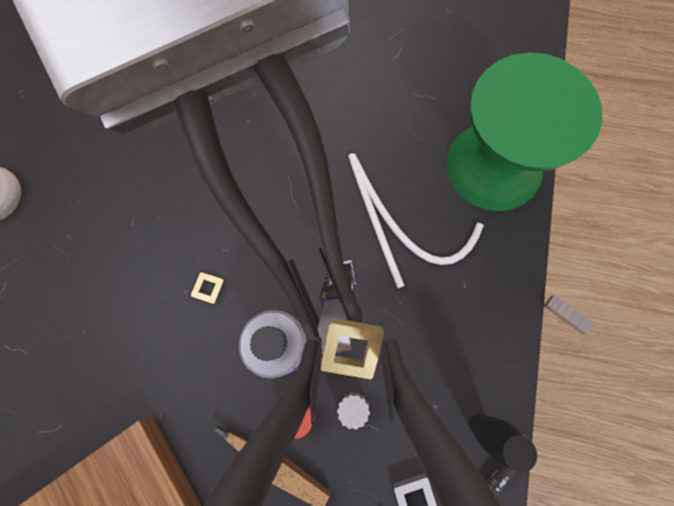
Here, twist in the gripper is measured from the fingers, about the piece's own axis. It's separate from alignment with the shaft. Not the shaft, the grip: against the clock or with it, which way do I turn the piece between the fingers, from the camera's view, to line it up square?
against

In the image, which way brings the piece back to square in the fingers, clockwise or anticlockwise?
anticlockwise

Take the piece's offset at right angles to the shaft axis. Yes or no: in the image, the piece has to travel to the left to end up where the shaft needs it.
Yes

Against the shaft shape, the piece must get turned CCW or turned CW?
CCW

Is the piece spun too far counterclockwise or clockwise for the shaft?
Clockwise

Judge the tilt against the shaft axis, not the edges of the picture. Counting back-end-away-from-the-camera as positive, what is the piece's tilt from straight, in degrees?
7.6 degrees

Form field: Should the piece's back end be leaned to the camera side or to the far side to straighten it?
The back end should be leaned 7.6° to the camera side.

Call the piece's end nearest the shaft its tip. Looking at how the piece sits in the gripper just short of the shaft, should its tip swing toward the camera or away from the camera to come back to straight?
Its tip should swing 7.6° away from the camera.
